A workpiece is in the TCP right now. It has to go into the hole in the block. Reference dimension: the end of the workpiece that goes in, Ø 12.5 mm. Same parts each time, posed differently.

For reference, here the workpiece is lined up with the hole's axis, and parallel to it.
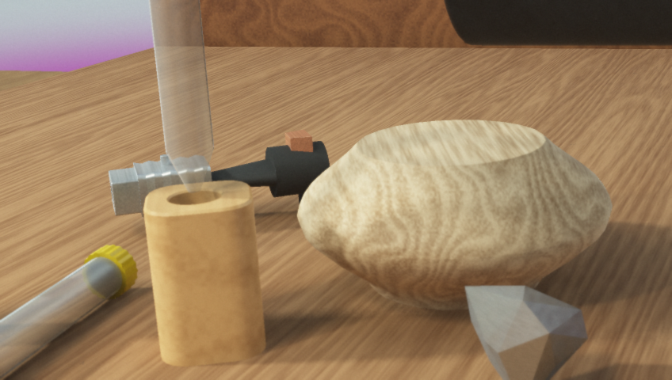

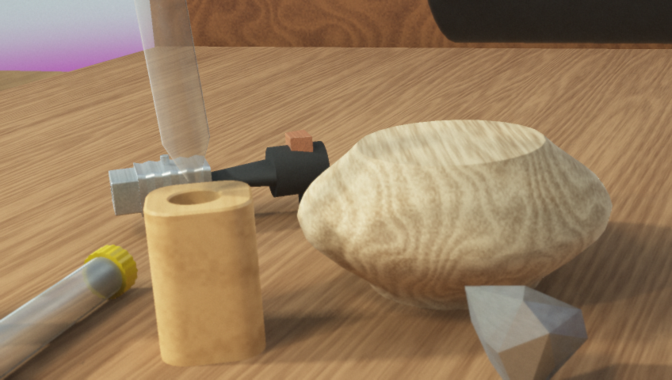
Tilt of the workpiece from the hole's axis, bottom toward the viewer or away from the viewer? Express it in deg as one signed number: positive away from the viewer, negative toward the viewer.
+5.8
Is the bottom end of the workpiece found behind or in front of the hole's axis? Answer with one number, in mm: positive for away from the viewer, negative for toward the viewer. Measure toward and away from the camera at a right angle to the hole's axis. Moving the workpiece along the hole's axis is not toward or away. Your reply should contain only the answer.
+2
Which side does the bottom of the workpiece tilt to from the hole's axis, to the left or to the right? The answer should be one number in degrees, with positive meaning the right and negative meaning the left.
+4.2
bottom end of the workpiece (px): (193, 179)
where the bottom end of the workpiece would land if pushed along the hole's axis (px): (195, 194)
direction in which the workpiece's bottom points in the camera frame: [0.12, 0.91, 0.39]
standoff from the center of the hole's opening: 4 mm

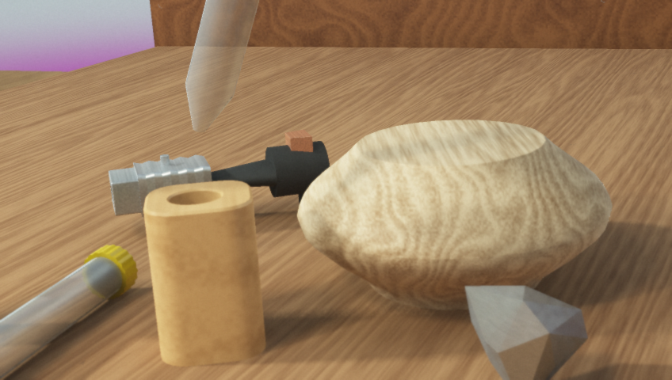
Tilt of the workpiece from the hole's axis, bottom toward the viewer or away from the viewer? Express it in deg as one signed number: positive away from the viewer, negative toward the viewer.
+8.0
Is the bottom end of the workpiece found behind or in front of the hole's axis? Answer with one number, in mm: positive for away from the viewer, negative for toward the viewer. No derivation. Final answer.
-2
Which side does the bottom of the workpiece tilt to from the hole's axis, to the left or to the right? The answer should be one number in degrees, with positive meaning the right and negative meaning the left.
-19.0
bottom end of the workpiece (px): (199, 130)
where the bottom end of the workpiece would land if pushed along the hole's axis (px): (205, 197)
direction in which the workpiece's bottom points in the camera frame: [-0.28, 0.89, 0.35]
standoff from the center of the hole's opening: 18 mm

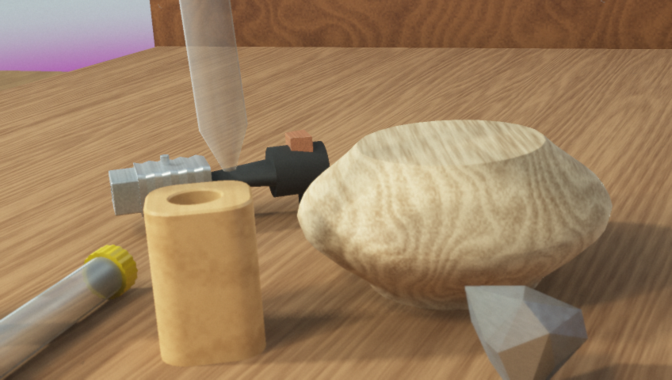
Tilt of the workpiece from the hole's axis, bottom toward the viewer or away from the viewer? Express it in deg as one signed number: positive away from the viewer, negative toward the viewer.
-4.0
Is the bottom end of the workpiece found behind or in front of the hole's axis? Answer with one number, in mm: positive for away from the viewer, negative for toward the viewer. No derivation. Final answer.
-4
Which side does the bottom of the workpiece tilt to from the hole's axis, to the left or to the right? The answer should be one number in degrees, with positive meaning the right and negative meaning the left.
+2.8
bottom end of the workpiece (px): (229, 170)
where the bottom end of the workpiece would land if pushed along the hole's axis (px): (232, 197)
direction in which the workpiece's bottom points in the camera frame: [0.12, 0.97, 0.22]
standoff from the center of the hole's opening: 7 mm

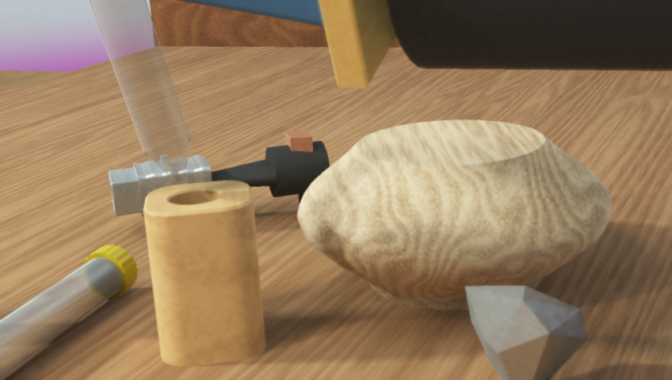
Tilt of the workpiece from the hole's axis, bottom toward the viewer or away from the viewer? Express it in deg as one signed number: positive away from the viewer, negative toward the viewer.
+18.0
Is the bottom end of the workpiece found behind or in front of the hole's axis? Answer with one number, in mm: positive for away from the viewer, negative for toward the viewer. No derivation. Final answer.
+2
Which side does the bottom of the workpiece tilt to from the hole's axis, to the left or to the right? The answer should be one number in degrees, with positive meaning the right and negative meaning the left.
+10.6
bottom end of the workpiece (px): (179, 178)
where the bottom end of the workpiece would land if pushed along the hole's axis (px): (180, 195)
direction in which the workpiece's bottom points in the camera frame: [0.19, 0.79, 0.58]
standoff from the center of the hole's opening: 5 mm
